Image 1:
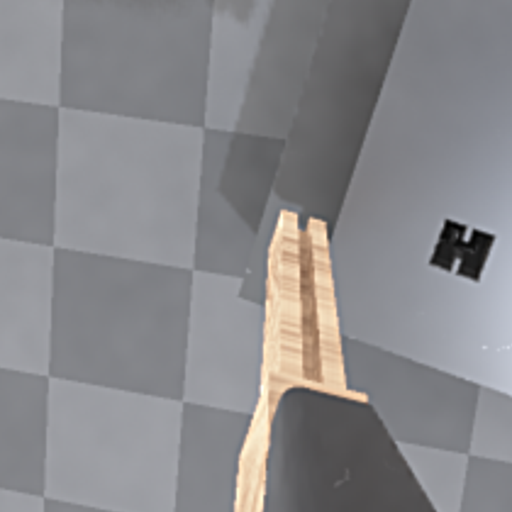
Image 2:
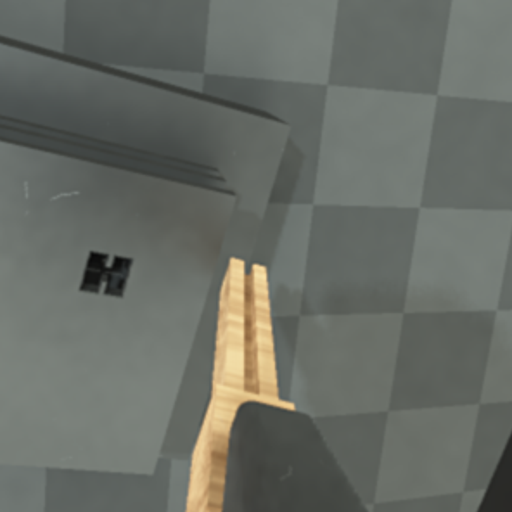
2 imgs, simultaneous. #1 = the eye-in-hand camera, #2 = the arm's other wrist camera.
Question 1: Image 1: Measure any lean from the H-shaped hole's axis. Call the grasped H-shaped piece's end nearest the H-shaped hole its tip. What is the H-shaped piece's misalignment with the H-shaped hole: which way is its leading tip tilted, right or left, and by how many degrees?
Left, 11.5 degrees
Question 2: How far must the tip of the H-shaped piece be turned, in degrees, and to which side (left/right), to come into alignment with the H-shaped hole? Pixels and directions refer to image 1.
11.5 degrees, right
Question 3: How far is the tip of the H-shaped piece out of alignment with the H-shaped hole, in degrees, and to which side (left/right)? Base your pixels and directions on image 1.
11.5 degrees, left
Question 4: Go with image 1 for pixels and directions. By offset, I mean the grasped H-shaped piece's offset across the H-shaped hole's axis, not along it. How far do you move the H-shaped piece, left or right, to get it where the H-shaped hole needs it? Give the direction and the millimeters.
33.9 mm right
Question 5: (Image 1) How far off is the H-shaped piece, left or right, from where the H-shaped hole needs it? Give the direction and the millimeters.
33.9 mm left
